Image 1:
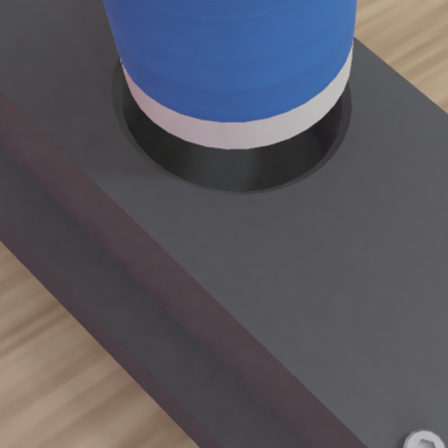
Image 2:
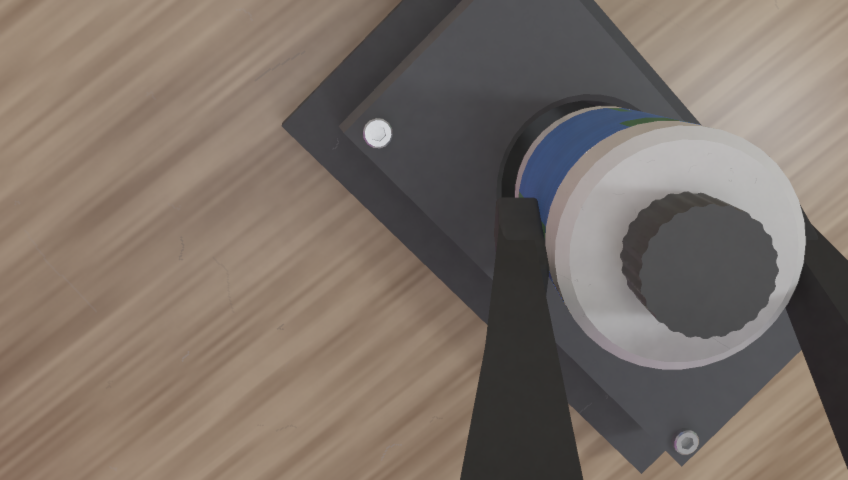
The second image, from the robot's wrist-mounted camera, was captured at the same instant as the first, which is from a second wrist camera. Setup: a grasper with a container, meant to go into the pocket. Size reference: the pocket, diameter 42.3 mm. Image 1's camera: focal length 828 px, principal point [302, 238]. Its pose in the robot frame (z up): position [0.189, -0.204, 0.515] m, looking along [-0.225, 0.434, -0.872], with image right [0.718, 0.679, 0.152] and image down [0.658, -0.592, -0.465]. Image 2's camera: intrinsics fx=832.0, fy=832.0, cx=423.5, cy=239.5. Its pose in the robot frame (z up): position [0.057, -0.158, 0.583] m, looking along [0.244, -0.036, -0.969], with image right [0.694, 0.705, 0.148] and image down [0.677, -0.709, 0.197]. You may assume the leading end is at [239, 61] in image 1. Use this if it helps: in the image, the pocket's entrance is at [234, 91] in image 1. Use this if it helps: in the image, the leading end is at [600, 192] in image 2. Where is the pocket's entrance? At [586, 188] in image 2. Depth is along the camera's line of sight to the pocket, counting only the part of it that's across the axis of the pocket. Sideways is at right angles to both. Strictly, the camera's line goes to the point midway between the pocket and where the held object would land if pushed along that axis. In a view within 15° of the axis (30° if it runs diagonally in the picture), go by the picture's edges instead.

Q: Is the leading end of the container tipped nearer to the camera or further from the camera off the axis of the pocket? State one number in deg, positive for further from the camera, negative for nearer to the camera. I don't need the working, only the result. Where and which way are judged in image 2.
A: 8
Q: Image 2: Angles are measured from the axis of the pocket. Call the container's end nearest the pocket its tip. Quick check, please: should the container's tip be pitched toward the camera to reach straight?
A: Yes
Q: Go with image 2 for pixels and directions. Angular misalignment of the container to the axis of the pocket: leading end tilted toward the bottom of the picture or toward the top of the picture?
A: up
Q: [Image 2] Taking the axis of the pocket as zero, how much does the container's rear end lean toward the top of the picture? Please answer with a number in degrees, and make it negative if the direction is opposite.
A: -4
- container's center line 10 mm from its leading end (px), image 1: [235, 23]
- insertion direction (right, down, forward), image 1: [-0.15, 0.46, 0.87]
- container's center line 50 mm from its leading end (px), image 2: [658, 235]
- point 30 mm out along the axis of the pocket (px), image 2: [635, 207]
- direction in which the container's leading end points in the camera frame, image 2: [0.00, -0.21, 0.98]
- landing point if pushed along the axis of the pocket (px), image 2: [587, 187]
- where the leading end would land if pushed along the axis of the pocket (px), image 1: [235, 91]
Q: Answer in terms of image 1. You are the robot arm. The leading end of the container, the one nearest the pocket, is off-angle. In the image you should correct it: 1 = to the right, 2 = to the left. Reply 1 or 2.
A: 2
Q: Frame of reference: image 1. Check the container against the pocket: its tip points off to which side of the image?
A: Right
